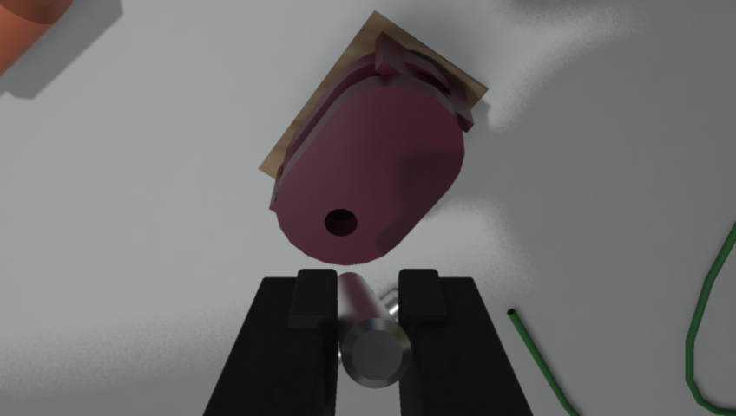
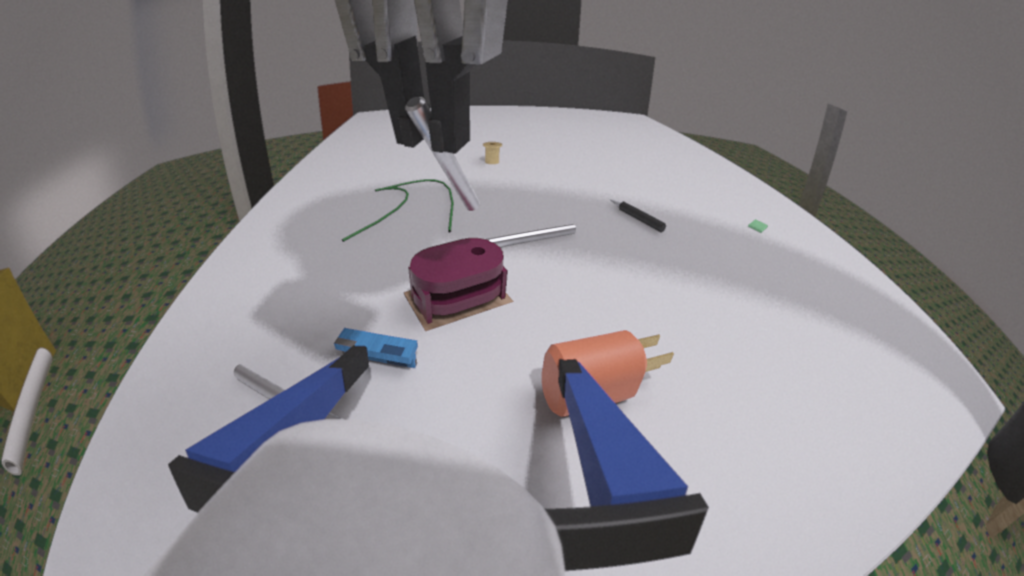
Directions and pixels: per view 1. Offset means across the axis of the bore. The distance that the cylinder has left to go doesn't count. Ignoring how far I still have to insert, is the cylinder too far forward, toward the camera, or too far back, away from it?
It's too far forward.
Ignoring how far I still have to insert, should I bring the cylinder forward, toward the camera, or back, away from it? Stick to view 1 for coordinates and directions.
I should bring it back.
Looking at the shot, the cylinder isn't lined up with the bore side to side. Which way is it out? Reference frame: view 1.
Right
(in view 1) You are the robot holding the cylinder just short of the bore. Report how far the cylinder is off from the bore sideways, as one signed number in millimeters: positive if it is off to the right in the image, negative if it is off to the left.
+2.9 mm
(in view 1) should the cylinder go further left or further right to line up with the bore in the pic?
further left
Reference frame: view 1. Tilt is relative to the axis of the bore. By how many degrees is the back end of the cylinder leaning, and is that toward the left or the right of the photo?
2°, toward the right.
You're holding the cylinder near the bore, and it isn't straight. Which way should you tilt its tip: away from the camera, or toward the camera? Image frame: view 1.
toward
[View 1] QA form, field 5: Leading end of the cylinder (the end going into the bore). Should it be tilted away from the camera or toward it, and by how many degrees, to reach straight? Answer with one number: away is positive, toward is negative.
-34°
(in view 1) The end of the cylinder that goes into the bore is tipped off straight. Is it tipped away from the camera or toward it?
away
